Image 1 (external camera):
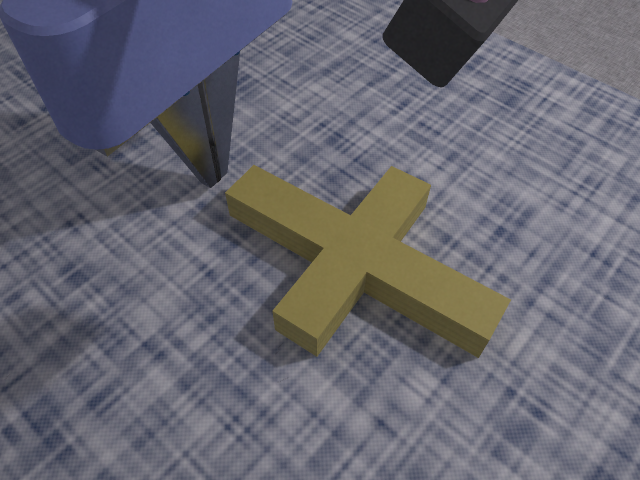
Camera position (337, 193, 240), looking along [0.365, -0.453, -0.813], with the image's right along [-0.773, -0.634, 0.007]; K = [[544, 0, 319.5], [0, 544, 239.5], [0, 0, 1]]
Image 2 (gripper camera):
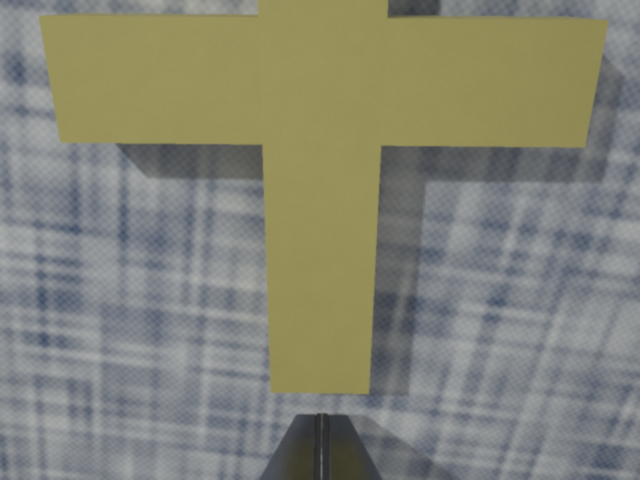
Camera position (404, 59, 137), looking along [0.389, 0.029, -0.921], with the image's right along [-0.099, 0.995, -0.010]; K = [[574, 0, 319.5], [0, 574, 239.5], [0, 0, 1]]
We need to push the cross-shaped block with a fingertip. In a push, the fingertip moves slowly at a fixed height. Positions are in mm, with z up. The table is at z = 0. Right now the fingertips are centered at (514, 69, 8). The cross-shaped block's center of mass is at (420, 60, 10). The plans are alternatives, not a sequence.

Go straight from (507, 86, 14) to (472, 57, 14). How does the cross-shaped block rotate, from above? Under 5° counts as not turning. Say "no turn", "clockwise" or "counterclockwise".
clockwise

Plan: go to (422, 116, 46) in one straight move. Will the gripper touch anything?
Yes

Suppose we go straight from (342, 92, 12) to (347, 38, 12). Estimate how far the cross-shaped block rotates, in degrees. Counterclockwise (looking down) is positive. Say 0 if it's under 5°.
21

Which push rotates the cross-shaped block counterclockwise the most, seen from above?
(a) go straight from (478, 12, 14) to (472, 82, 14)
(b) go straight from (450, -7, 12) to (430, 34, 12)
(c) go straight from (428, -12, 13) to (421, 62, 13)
(a)

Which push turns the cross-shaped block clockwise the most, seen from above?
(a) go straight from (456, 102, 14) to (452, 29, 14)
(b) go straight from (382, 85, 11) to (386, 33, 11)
(a)

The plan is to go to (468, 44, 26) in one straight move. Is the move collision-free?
No

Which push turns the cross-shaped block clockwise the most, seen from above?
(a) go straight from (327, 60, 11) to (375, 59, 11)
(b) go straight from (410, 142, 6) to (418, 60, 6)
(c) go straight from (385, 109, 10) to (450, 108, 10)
(c)

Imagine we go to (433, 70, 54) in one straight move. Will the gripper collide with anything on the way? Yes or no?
Yes

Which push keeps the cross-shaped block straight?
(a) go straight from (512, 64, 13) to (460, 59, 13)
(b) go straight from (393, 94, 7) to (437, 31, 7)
(a)
